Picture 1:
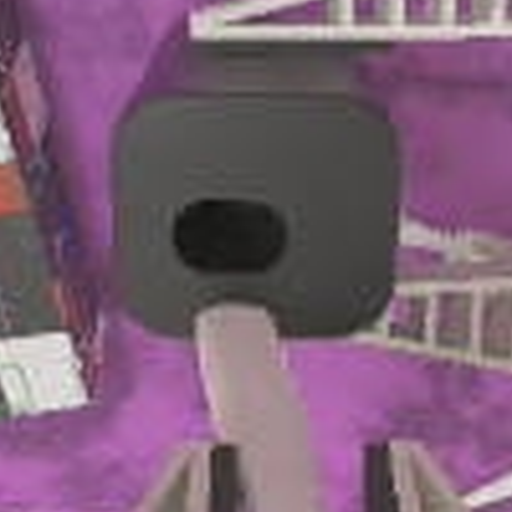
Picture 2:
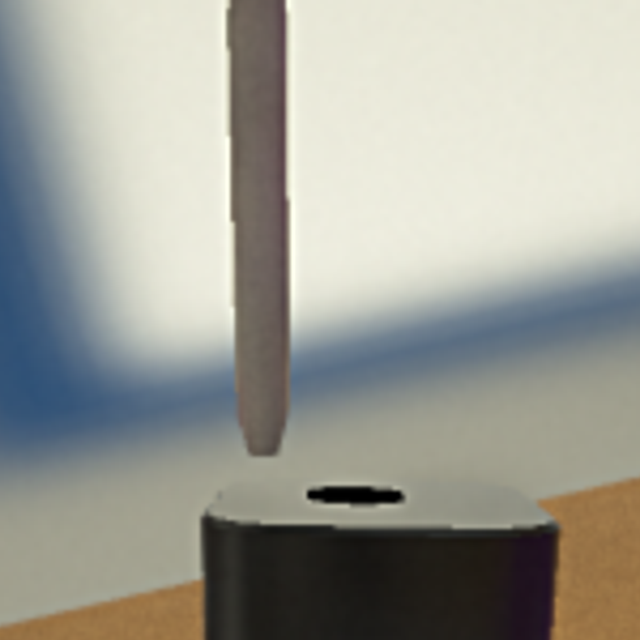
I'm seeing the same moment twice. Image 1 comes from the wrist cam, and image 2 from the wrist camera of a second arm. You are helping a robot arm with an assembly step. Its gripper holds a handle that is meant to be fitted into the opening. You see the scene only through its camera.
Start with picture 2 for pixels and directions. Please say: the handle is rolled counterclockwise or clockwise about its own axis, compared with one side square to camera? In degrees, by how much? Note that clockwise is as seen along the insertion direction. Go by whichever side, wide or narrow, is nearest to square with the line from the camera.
clockwise, 3.7 degrees

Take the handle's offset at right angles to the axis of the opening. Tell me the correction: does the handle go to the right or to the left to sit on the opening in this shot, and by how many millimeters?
To the right, 9.4 millimeters

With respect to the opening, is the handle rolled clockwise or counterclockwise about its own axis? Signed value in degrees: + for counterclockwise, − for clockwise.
0.0

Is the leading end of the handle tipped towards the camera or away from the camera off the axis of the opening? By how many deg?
away, 6.5 degrees

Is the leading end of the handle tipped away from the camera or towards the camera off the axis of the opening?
away
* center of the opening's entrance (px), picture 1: (229, 237)
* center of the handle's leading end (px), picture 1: (230, 316)
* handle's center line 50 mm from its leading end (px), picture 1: (277, 484)
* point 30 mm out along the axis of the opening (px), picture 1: (223, 312)
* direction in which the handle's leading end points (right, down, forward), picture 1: [-0.14, -0.39, 0.91]
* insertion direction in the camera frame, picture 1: [-0.03, -0.39, 0.92]
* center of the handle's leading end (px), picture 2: (264, 450)
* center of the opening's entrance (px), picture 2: (355, 495)
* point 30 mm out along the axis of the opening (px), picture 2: (360, 177)
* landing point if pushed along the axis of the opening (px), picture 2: (264, 493)
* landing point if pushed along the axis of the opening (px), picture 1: (231, 305)

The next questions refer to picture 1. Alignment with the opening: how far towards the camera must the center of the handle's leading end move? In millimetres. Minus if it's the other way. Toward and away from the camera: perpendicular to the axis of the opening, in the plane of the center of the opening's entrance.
9.4

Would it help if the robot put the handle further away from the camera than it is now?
No
